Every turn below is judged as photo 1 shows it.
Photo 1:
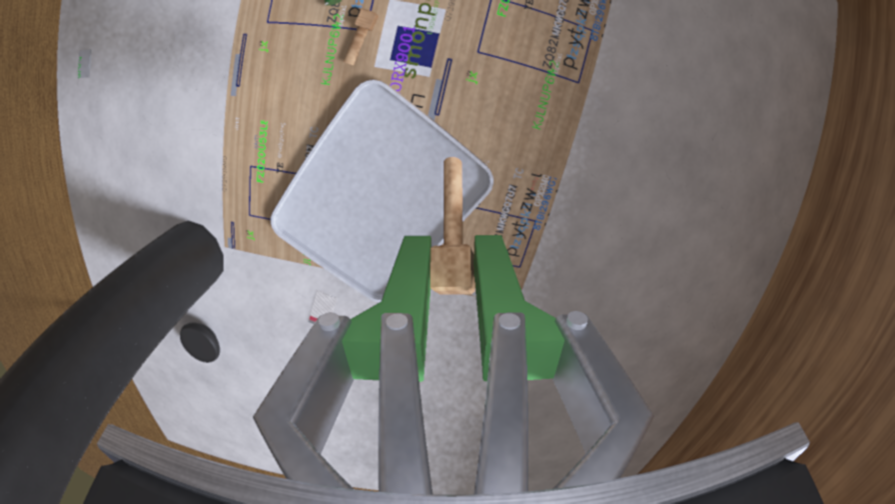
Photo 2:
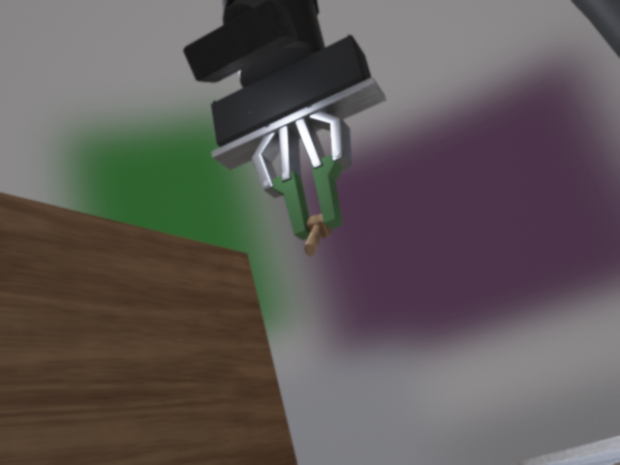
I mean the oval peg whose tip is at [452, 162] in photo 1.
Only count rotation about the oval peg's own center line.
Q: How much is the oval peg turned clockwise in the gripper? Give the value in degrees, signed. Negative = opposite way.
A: -9

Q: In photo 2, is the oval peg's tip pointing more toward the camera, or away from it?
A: toward

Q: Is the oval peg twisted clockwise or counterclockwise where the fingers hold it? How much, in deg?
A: counterclockwise, 9 degrees
